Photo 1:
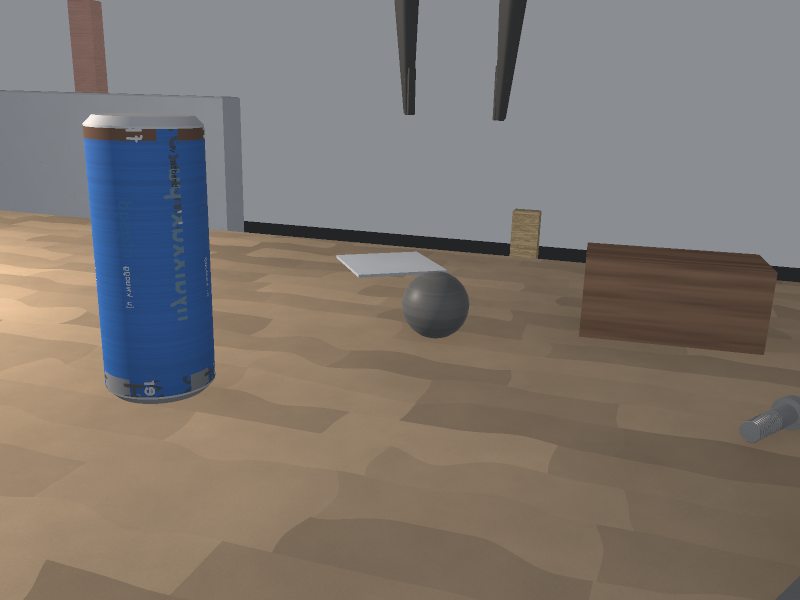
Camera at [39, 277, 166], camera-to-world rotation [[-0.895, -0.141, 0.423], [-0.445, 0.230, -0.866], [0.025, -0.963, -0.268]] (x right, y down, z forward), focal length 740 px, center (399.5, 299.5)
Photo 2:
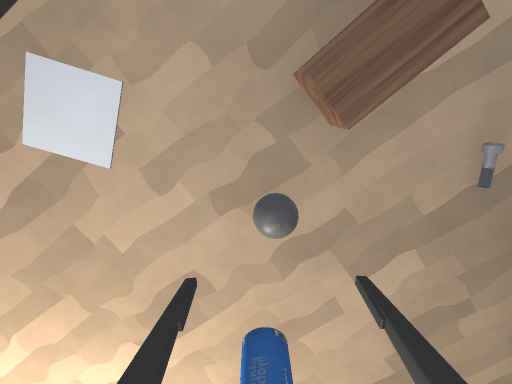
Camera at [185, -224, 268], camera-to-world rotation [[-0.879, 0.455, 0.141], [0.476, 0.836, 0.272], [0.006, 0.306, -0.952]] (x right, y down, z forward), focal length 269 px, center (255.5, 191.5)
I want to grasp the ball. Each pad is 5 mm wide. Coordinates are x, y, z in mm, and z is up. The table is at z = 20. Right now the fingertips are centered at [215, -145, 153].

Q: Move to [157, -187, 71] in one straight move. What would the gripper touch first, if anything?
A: Nothing

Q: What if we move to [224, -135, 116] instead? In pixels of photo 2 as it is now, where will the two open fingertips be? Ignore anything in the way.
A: [205, 263] and [327, 261]

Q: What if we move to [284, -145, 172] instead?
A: [63, 366] and [231, 364]

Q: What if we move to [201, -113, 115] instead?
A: [253, 273] and [372, 271]

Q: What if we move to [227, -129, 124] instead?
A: [204, 279] and [330, 277]
